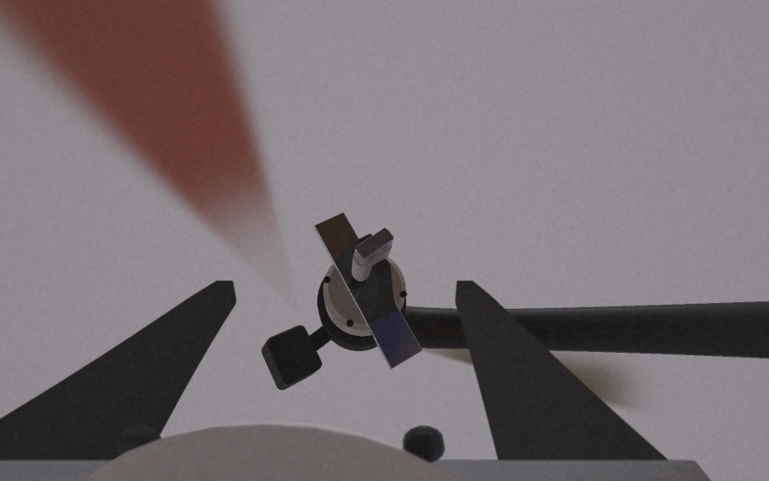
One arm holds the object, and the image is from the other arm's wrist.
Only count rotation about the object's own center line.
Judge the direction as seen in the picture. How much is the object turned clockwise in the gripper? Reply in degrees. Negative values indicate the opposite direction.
-8.6
